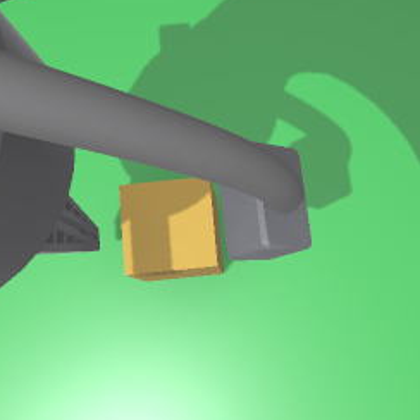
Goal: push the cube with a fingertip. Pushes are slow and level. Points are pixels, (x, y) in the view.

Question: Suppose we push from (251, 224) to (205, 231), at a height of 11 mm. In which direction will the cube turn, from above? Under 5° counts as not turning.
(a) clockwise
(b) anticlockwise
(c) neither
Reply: c
